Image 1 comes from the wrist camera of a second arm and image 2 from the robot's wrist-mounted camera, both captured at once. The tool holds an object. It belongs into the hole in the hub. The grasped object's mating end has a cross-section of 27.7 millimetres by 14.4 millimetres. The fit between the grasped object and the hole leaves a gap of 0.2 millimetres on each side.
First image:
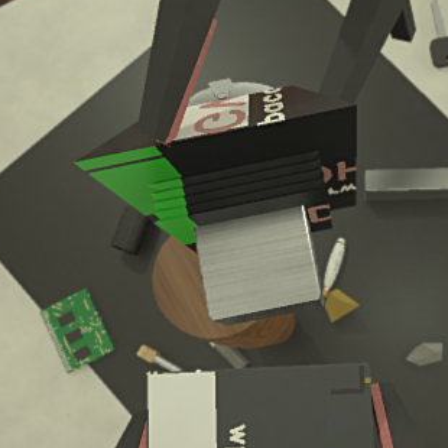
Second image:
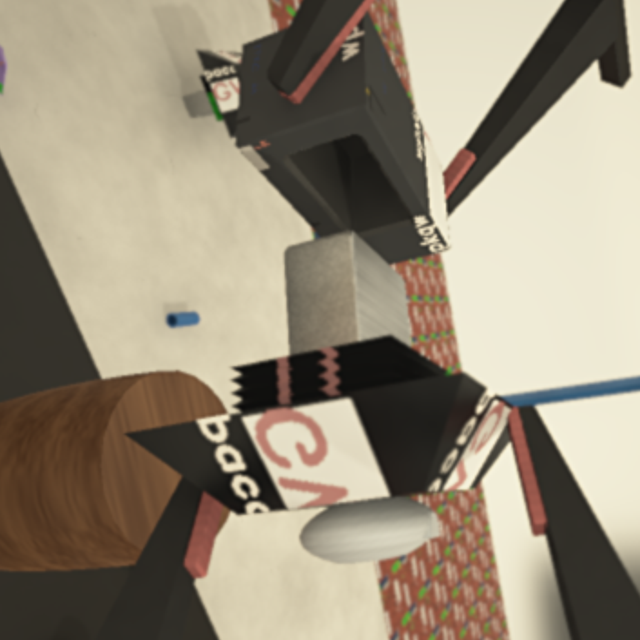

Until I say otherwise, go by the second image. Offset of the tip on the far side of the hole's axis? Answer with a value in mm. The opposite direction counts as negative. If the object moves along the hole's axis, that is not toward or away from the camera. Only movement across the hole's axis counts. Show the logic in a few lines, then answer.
The second image: tip at [349, 263], hole at [355, 193]
The first image: tip at [270, 313], hole at [285, 366]
Let g be the gap along the axis, d the offset away from the second image's camera, and s the offset to the right in the second image
s ≈ -1.5 mm
In the second image it looks 13.9 mm out along the axis: 0.78 g + 0.63 d = 13.9
In the first image it looks -3.4 mm across the axis (right is positive): -0.83 d - 0.56 s = -3.4
Solving: g = 13.7 mm, d = 5.1 mm
Answer: 5.1
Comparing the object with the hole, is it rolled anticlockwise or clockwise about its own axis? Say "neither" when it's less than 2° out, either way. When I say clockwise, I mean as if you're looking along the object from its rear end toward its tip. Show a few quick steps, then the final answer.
Across its tip, its midline runs from [319, 270] to [379, 256]
Matched to the hole, that would run from [319, 270] to [379, 256]
So it's rolled about 0°
Answer: neither
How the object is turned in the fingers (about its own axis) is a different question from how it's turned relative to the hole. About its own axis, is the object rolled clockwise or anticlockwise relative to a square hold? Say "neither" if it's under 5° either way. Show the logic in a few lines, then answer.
Across its tip, its midline runs from [319, 270] to [379, 256]
Square in the fingers, that would run from [316, 267] to [382, 259]
So it's rolled about 16° anticlockwise
Answer: Anticlockwise
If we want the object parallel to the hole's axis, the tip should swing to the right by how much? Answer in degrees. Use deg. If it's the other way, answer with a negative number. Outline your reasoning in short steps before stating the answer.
Tip at [349, 263]
50 mm back along its center line: [370, 512]
If it were straight, that would be at [354, 510]
The difference has a component of 16.3 px to the right
At about 5.63 px/mm, that's 16.3 / 5.63 = 2.9 mm
Its rear end leans asin(2.9 / 50) = 3° that way, so its tip points to the left
Answer: 3
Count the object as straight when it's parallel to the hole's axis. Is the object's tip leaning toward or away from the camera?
It's leaning toward the camera.
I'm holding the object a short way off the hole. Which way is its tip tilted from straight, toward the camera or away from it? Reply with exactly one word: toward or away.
toward
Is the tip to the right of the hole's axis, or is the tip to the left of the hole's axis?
Left
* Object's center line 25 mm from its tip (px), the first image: [253, 219]
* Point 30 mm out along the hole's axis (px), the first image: [281, 246]
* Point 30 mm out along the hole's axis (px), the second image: [358, 323]
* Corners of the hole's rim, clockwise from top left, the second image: [286, 159], [357, 136], [412, 222], [352, 238]
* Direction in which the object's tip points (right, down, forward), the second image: [-0.12, -0.96, 0.24]
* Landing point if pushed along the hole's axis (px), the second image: [348, 208]
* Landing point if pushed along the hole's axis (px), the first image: [272, 367]
